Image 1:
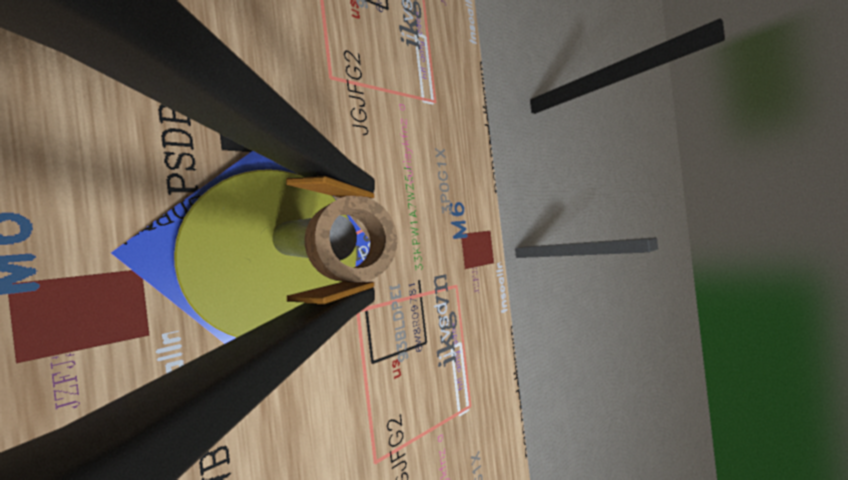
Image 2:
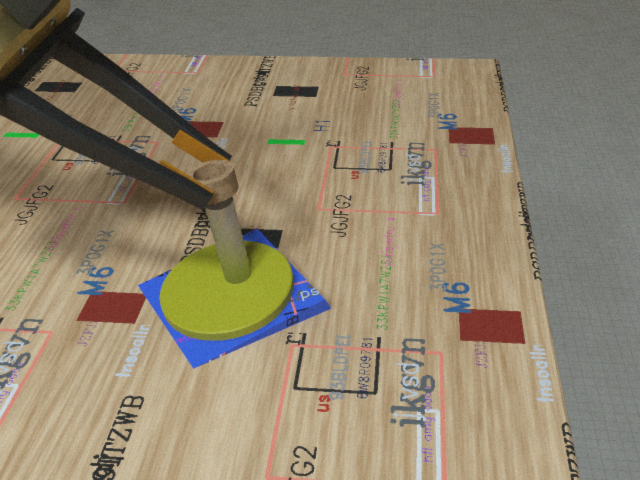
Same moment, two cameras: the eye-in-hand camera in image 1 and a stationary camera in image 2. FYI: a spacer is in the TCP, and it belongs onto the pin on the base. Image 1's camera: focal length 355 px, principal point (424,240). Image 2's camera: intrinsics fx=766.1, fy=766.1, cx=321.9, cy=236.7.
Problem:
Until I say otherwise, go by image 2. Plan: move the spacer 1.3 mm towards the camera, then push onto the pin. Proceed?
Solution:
Not yet. That move goes the wrong way. Tilt the spacer's tail end 6.2° towards the camera, pivoting on its leading end. Shift the spacer 1.3 mm away from the camera. Then push it straight on.
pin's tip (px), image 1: (335,237)
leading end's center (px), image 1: (344,241)
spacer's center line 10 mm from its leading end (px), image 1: (355,239)
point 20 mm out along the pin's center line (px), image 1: (358,237)
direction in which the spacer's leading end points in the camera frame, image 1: [-0.54, 0.09, 0.84]
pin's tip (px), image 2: (218,201)
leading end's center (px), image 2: (215,191)
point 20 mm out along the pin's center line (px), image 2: (211,174)
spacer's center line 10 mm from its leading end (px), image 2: (210,177)
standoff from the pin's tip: 8.2 mm
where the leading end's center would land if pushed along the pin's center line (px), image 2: (218,202)
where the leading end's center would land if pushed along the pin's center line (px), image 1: (336,241)
